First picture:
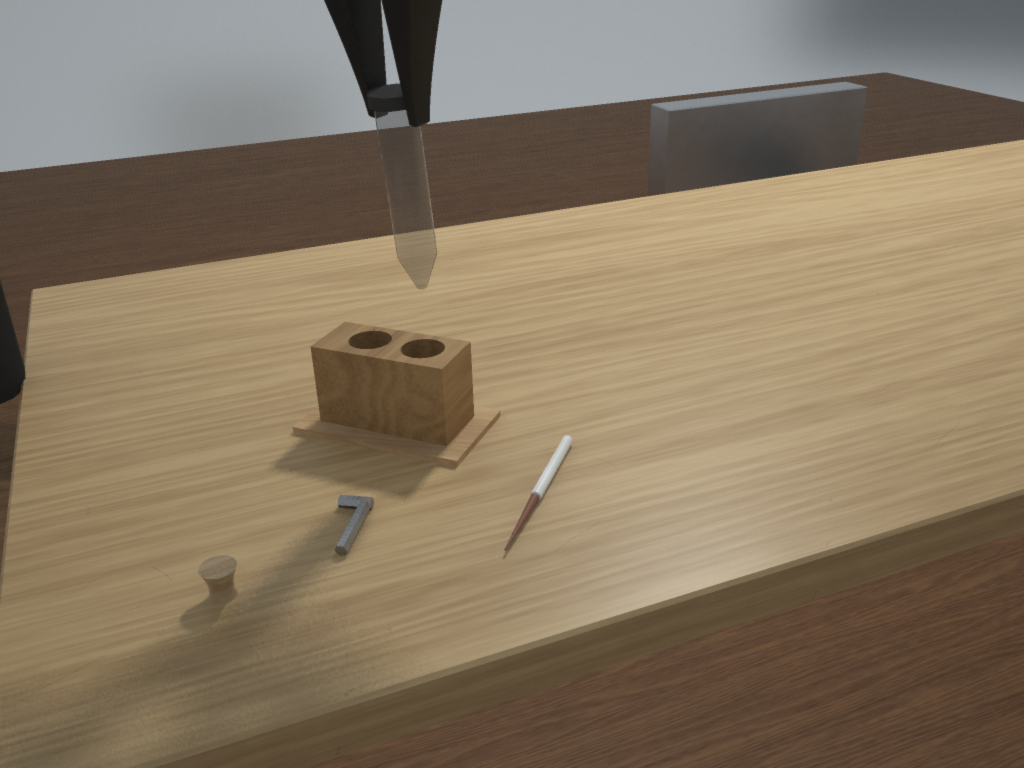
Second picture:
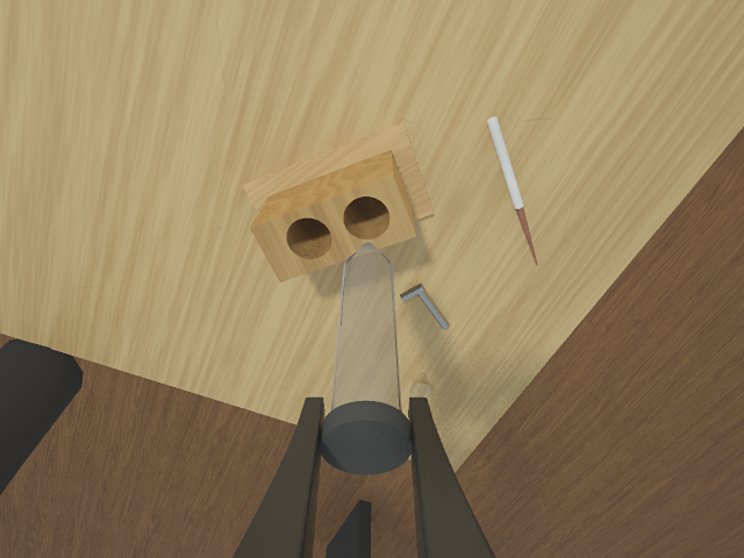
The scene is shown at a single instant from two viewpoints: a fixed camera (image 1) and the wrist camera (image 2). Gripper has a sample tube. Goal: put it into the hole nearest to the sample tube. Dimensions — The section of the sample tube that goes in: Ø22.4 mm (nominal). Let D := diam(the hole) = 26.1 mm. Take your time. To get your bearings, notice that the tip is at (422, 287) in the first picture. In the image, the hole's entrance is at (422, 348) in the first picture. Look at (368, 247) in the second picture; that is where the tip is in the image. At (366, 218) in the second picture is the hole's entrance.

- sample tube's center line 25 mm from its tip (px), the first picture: (416, 246)
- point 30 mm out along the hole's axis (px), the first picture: (419, 300)
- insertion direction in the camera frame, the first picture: [0.02, 0.88, 0.47]
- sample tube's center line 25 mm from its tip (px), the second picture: (367, 277)
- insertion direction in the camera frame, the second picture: [0.01, -0.51, 0.86]
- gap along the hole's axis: 38.2 mm
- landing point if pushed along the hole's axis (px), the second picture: (369, 216)
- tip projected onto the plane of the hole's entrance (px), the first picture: (426, 348)

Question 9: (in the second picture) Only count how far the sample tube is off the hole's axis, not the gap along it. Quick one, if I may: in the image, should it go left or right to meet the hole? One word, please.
left

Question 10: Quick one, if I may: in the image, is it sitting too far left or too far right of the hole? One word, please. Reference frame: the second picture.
right

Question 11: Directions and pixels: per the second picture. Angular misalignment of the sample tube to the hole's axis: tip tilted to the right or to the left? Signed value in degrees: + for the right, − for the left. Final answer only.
-1

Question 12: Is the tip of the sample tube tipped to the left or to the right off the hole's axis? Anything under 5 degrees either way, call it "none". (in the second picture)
none

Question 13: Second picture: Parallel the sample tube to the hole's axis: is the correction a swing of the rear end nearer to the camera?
yes

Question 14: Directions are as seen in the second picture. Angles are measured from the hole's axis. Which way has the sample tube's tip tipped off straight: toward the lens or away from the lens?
Toward the lens, by 5°.
